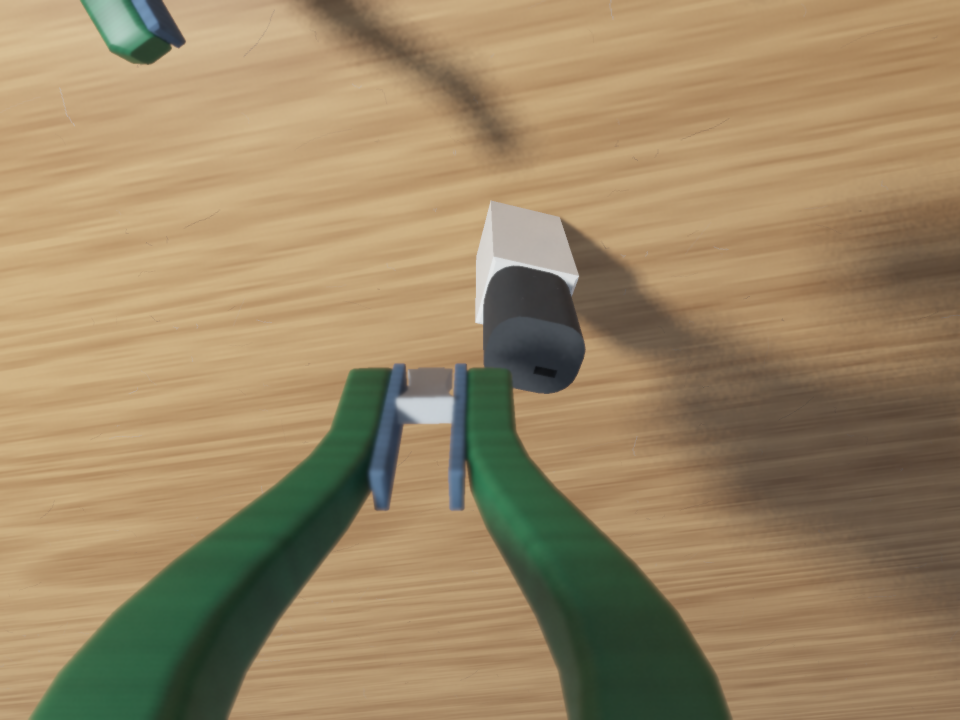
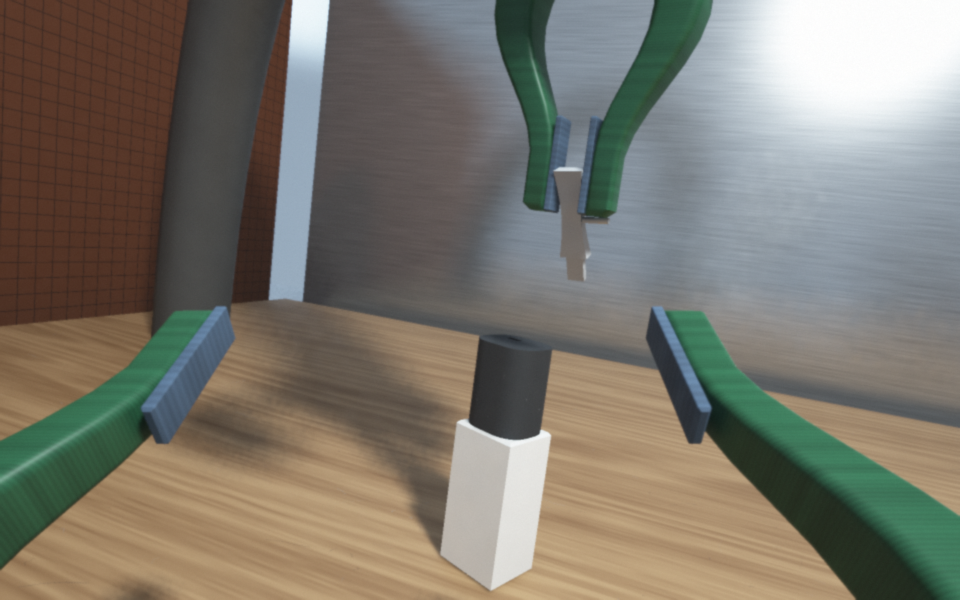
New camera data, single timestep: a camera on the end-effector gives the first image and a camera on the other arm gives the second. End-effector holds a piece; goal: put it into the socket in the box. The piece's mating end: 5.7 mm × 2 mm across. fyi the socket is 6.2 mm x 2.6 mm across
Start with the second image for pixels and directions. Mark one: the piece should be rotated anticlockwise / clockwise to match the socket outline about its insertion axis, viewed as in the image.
clockwise
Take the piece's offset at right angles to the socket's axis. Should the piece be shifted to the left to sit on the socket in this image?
Yes
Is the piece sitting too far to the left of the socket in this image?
No
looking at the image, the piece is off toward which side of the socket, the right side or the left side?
the right side
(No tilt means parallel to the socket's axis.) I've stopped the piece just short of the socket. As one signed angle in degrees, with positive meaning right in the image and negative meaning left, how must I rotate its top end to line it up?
12°
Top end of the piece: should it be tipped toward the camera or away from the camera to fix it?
away
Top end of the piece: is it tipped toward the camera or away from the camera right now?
toward
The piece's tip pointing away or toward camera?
away
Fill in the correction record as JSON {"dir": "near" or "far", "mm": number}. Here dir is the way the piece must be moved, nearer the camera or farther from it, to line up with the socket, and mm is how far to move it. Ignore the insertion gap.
{"dir": "far", "mm": 28.1}
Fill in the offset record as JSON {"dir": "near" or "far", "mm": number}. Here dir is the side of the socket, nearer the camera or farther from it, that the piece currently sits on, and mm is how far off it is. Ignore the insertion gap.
{"dir": "near", "mm": 28.1}
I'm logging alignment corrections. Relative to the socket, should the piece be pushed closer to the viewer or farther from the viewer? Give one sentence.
It should be pushed farther from the viewer.
